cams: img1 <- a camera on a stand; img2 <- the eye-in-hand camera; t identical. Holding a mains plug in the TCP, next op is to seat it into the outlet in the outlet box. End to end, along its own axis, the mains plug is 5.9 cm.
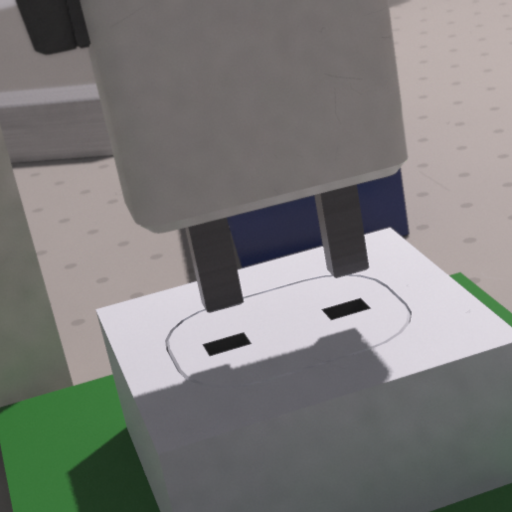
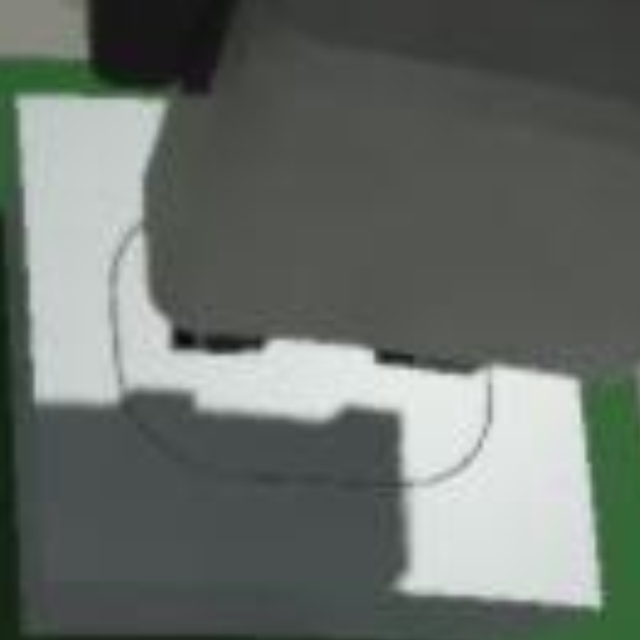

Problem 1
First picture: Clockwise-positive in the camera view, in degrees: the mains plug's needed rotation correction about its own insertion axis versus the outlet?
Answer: -2°

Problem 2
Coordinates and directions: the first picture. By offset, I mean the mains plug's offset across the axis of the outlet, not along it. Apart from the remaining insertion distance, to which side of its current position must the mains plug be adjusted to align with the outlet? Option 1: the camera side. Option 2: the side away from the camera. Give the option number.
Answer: 2

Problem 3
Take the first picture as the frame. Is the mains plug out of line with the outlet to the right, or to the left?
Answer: right
